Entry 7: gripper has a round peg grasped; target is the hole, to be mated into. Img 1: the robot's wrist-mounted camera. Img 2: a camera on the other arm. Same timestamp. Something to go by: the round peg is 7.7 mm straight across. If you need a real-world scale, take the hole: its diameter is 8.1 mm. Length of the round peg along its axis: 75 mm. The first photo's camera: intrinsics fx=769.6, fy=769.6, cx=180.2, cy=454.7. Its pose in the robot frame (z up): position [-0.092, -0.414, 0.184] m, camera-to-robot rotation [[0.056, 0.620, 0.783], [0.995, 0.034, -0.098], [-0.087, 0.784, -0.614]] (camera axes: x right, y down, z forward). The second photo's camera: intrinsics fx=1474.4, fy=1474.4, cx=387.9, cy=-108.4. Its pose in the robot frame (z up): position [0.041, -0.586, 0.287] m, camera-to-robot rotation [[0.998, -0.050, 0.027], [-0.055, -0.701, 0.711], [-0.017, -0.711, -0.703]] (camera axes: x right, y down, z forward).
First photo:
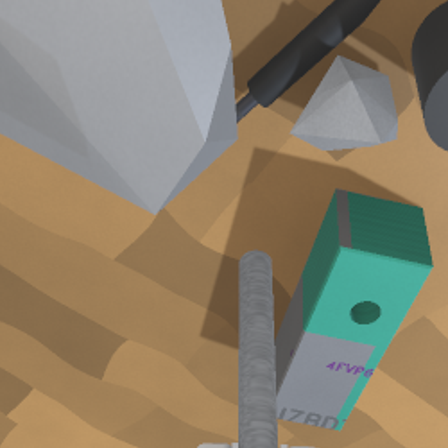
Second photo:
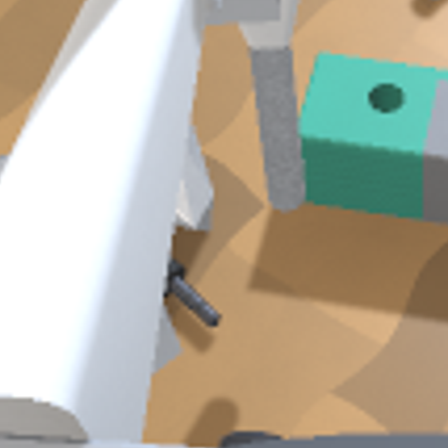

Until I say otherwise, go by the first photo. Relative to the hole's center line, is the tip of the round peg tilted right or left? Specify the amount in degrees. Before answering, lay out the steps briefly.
Tip at [255, 263]
50 mm back along its center line: [257, 421]
If it were straight, that would be at [248, 421]
The difference has a component of 9.1 px right
At about 5.02 px/mm, that's 9.1 / 5.02 = 1.8 mm
Its back end leans asin(1.8 / 50) = 2° that way, so its tip points left
Answer: left, 2°
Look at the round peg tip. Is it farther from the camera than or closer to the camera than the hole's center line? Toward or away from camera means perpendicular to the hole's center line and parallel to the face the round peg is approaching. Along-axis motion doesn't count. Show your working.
The first photo: tip at [255, 263], hole at [365, 313]
The second photo: tip at [286, 195], hole at [386, 97]
Let g be the gap along the axis, d the offset away from the first photo's camera, and s the offset to the right in the first photo
s ≈ -26.8 mm
In the first photo it looks -15.0 mm out along the axis: 0.67 g + 0.74 d + 0.07 s = -15.0
In the second photo it looks -20.8 mm across the axis (right is positive): 0.99 d - 0.13 s = -20.8
Solving: g = 7.5 mm, d = -24.5 mm
Answer: closer
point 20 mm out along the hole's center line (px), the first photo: [370, 367]
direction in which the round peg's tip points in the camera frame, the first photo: [0.05, -0.78, 0.62]
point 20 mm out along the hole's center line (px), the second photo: [384, 39]
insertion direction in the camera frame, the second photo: [0.02, 0.71, 0.70]
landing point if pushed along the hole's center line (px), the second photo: [289, 216]
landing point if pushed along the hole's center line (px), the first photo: [256, 243]
